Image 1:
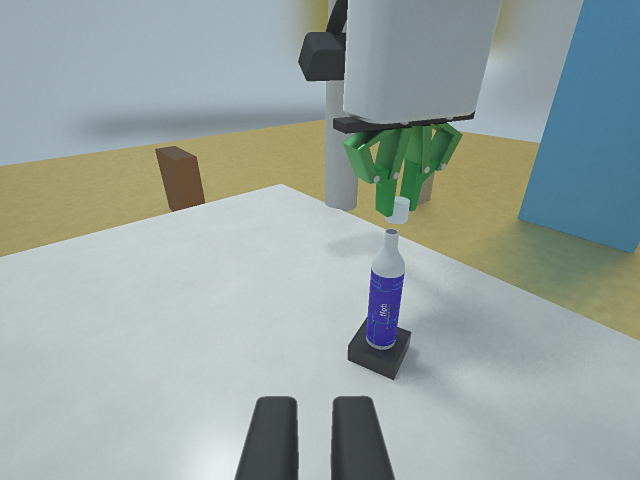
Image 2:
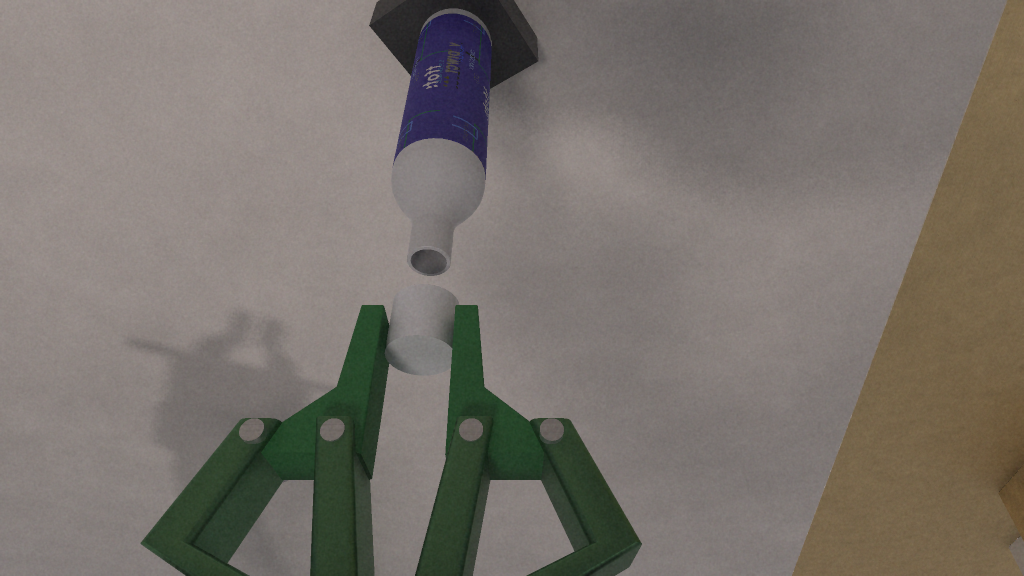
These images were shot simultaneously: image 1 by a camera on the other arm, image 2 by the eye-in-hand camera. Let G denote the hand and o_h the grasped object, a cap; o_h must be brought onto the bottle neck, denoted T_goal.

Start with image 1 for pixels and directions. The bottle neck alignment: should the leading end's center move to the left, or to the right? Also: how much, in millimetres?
2.2 mm left
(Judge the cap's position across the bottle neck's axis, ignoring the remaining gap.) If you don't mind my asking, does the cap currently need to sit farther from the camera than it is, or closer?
farther
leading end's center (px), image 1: [396, 219]
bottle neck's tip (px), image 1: [391, 231]
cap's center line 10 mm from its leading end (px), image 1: [397, 206]
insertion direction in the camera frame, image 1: [0.01, 0.88, 0.48]
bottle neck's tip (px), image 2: [428, 261]
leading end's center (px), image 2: [426, 304]
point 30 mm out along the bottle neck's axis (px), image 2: [416, 363]
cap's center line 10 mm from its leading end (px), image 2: [422, 338]
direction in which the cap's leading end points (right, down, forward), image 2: [0.00, -0.75, 0.66]
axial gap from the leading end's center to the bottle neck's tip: 11.2 mm
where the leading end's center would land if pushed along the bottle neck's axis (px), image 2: [430, 270]
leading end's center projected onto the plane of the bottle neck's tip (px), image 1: [394, 233]
